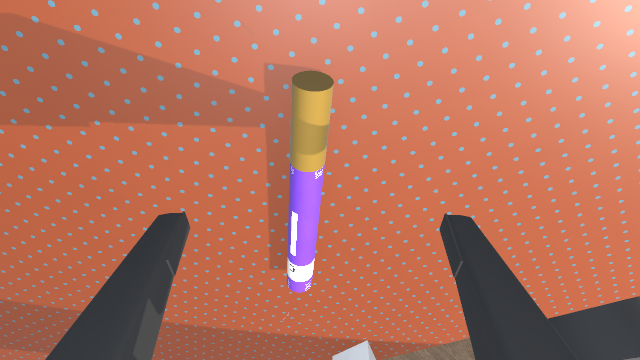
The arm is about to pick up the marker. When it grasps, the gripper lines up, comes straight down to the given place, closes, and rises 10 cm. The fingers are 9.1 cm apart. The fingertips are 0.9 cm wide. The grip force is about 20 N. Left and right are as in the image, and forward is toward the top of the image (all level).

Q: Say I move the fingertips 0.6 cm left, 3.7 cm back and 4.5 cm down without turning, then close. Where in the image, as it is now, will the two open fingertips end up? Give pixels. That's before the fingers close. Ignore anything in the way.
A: (214, 200) and (392, 201)

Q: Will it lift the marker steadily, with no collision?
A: Yes
